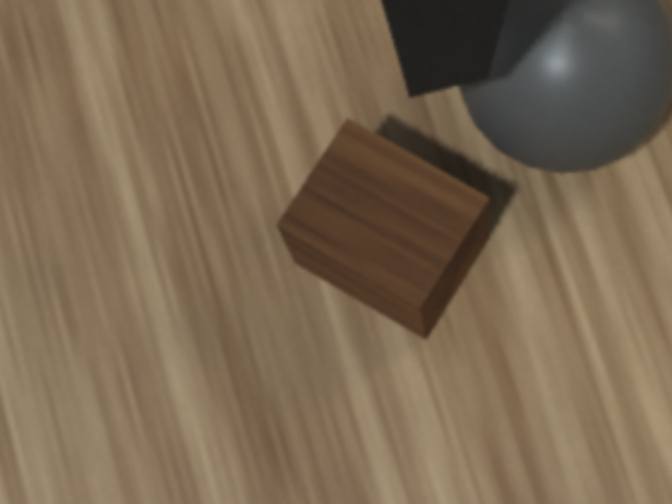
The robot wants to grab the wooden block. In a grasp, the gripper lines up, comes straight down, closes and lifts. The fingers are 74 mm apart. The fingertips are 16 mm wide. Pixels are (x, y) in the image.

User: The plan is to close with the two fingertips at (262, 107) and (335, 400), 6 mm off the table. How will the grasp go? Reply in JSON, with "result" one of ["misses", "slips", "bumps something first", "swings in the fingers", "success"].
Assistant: {"result": "slips"}
